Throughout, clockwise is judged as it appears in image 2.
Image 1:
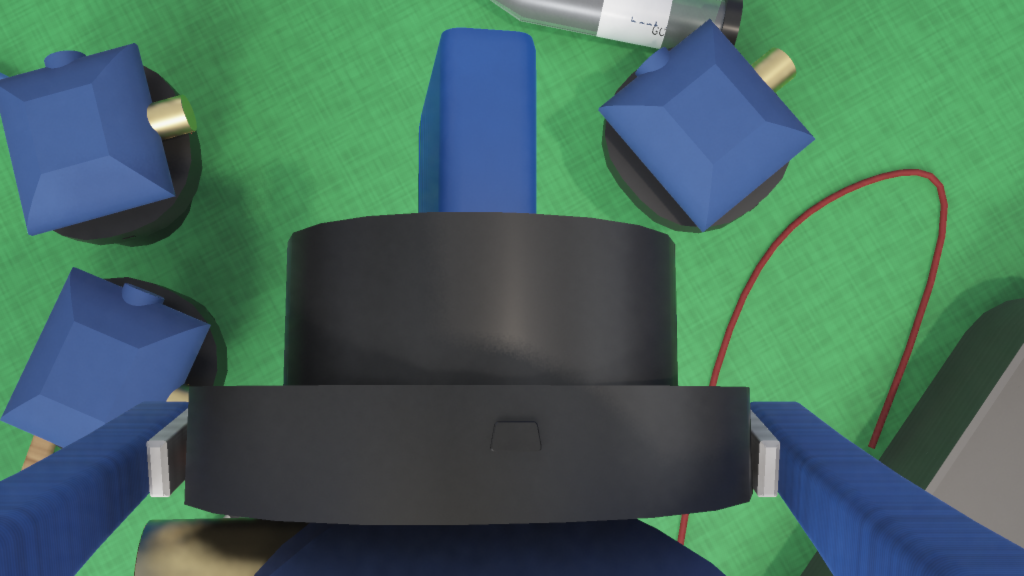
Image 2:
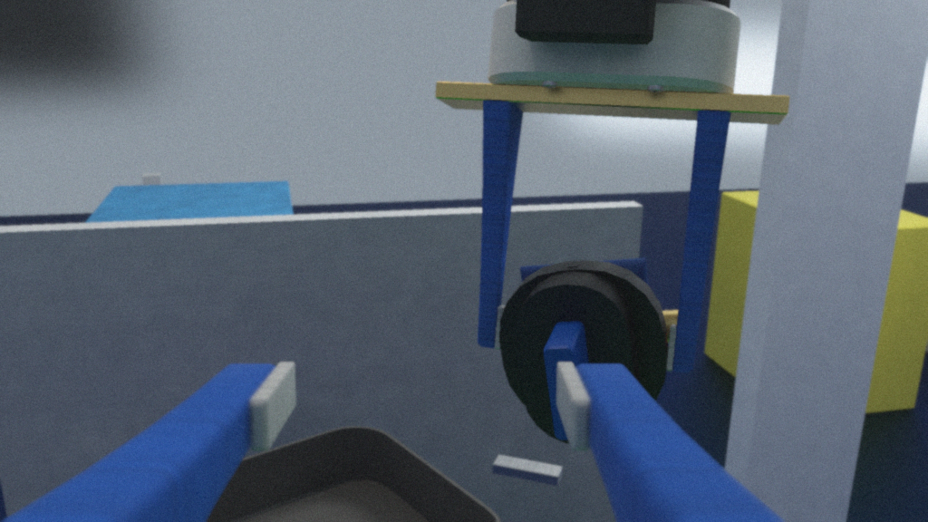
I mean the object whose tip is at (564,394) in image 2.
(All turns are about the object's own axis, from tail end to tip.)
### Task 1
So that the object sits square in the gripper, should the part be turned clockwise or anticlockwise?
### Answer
Clockwise

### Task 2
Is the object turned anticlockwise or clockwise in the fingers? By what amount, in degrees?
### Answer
Anticlockwise, 10°
